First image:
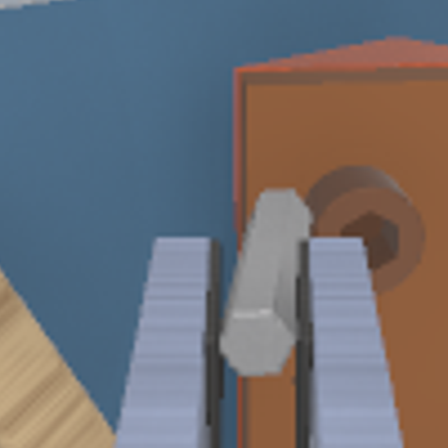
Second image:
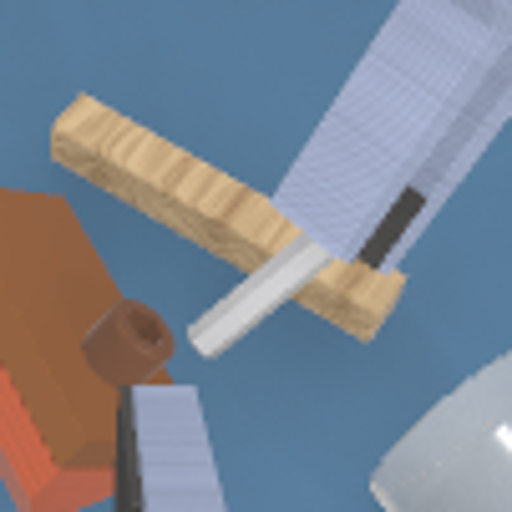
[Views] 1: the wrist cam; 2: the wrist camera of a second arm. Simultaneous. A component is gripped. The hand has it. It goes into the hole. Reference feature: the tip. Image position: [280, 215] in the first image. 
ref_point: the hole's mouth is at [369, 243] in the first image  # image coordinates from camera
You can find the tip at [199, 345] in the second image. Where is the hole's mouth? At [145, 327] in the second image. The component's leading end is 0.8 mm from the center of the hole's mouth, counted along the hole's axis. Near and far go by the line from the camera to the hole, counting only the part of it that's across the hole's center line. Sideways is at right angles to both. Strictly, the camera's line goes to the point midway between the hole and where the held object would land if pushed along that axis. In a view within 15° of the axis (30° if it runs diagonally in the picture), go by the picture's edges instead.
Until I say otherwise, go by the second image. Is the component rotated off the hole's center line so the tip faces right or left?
left

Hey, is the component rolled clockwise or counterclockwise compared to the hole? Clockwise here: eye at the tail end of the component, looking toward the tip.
clockwise

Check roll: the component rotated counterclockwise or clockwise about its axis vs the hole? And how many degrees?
23 deg clockwise

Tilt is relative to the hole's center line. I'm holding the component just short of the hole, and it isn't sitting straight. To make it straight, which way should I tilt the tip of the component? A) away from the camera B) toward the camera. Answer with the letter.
A

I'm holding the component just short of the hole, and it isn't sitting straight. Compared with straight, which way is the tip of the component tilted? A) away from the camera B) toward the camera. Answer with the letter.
B

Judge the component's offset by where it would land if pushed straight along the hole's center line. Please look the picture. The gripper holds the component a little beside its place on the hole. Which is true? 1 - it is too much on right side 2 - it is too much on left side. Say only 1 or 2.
1

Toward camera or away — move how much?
8.0 mm toward the camera.
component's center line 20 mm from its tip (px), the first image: [269, 272]
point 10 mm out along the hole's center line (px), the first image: [386, 270]
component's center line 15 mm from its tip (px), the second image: [258, 296]
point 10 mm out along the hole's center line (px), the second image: [178, 293]
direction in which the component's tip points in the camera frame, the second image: [-0.69, 0.59, 0.43]
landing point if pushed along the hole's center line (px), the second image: [196, 347]
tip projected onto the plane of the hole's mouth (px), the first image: [279, 213]

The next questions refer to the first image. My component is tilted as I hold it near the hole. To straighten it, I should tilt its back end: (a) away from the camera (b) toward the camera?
a
